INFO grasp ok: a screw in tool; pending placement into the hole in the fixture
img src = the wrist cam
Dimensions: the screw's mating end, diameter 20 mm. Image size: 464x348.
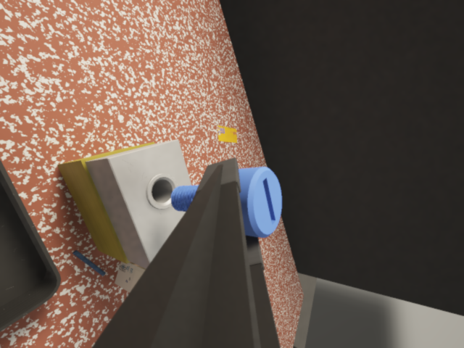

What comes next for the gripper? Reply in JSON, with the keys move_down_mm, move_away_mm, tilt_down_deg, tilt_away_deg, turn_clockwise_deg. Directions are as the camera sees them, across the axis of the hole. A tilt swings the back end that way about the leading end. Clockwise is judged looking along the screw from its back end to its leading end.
{"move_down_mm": -4.9, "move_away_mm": 3.3, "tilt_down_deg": 1, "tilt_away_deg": 2, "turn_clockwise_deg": 0}
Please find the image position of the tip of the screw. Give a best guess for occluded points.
[180, 198]
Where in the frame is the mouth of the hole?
[164, 191]
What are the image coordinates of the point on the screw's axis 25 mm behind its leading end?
[204, 199]
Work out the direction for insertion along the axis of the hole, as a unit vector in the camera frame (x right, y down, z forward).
[-0.82, 0.03, 0.57]
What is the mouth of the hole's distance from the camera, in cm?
17.7 cm
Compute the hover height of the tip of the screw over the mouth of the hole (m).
0.0262
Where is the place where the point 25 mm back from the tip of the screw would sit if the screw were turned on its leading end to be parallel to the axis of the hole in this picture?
[204, 199]
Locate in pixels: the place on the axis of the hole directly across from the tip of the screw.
[184, 192]
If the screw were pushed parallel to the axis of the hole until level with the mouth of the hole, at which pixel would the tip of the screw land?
[160, 196]
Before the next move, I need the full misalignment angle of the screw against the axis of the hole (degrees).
2
